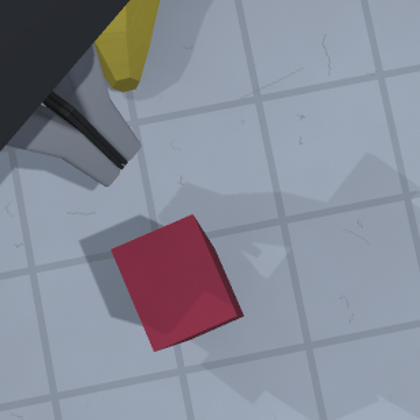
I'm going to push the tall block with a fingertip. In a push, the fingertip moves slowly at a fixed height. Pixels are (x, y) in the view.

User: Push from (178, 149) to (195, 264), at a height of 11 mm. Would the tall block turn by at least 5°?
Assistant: No.
